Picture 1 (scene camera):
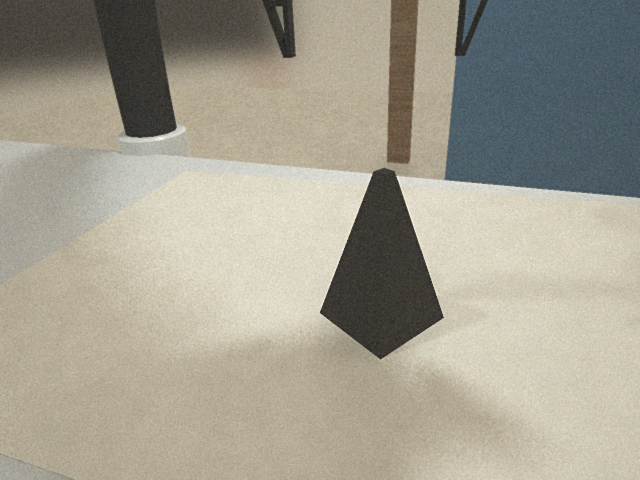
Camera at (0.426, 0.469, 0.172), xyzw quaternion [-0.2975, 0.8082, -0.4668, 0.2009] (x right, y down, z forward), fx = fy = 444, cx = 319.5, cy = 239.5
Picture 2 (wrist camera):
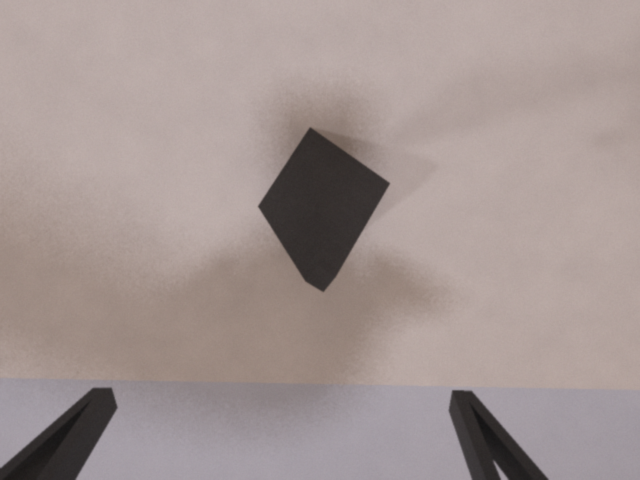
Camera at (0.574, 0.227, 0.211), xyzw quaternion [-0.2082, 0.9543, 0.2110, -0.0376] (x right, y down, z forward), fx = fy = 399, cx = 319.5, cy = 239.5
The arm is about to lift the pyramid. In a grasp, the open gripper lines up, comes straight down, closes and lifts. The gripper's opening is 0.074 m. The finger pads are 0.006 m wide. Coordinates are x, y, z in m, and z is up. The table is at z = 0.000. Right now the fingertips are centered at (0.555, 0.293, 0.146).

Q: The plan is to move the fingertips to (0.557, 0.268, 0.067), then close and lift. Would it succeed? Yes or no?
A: No

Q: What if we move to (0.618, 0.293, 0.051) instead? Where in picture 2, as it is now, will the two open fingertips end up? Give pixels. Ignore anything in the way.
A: (73, 170) and (252, 169)
